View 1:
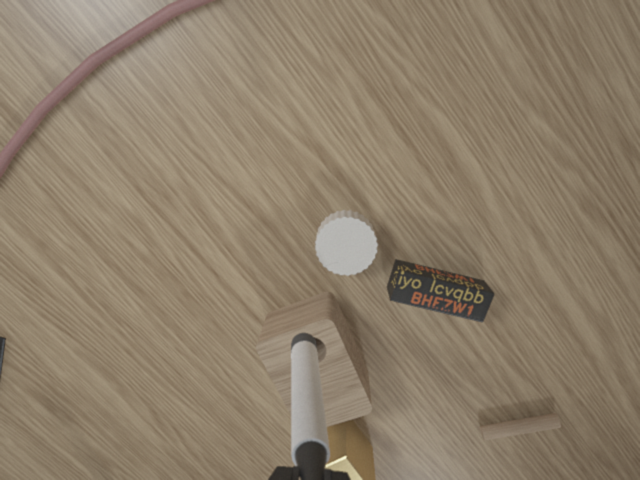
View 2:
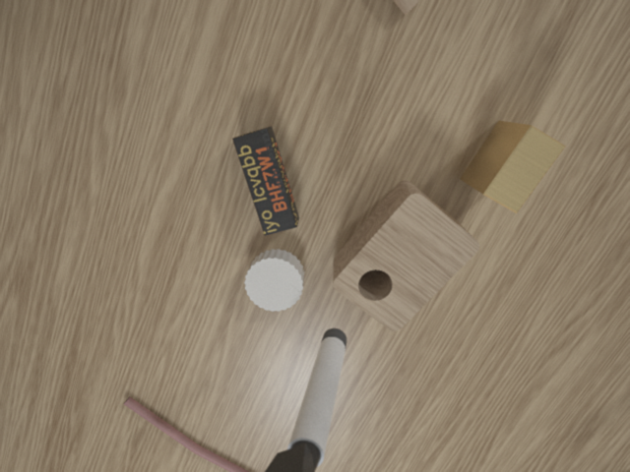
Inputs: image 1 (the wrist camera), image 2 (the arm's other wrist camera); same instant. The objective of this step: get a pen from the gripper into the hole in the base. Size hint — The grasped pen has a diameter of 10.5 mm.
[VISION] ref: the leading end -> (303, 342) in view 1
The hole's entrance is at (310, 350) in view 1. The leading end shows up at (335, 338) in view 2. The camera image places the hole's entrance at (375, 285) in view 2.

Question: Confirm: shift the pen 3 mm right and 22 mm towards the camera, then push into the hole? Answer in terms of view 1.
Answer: No. That move goes the wrong way. Swing the pen's back end 6° left and 6° away from the camera, pivoting on its leading end. Shift the pen 3 mm right and 22 mm away from the camera. Then push it straight in.
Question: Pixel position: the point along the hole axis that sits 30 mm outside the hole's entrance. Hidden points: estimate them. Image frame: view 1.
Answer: (305, 389)
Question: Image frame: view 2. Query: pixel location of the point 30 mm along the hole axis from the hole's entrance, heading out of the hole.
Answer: (382, 315)
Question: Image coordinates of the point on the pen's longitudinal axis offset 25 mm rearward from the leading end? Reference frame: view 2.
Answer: (326, 370)
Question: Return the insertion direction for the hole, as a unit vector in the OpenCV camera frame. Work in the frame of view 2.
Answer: [0.04, -0.31, 0.95]
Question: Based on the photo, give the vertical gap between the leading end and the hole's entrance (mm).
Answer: 29
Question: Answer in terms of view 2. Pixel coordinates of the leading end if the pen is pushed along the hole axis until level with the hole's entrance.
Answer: (334, 306)
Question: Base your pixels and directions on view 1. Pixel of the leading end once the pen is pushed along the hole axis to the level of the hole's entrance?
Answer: (308, 310)
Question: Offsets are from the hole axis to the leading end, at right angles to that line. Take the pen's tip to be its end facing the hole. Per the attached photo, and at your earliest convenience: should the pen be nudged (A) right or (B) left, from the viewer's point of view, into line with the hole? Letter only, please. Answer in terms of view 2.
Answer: A
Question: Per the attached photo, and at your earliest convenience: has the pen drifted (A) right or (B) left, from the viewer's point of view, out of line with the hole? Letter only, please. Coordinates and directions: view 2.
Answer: B
